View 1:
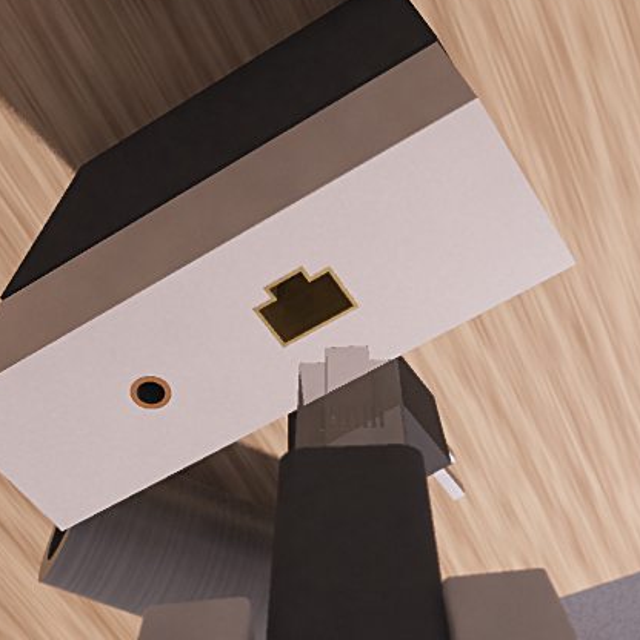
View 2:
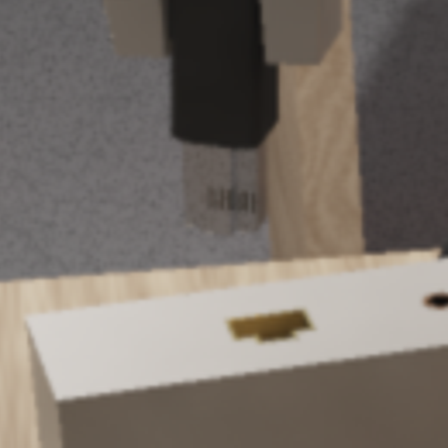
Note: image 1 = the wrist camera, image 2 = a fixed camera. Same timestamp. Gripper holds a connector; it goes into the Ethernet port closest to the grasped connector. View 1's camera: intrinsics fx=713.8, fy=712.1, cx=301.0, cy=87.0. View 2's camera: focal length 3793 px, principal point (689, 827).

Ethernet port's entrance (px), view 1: (306, 307)
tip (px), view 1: (349, 381)
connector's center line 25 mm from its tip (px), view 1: (357, 595)
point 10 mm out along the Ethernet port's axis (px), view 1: (308, 354)
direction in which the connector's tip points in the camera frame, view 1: [0.03, -0.37, 0.93]
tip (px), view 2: (225, 221)
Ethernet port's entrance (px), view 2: (269, 324)
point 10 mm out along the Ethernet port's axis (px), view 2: (265, 267)
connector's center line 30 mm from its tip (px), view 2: (225, 37)
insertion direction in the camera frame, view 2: [0.00, 0.83, 0.55]
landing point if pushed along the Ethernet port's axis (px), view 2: (234, 330)
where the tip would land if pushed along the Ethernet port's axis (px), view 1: (338, 288)
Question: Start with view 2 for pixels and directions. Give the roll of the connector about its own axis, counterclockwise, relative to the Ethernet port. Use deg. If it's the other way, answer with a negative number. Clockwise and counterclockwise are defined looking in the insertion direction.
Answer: -27
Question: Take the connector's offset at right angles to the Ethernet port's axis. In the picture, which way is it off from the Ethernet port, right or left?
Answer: left
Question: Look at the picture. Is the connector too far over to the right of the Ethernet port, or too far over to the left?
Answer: left
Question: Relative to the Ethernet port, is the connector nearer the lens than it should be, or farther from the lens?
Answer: Nearer
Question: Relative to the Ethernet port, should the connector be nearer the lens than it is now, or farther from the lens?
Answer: Farther
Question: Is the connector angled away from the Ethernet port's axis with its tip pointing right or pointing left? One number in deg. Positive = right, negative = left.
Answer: -4
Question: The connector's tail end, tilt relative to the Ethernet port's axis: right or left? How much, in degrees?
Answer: right, 4°
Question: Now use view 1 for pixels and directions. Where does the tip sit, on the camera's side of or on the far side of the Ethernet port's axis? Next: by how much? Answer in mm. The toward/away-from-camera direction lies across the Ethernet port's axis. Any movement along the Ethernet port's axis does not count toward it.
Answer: camera's side, 2.9 mm
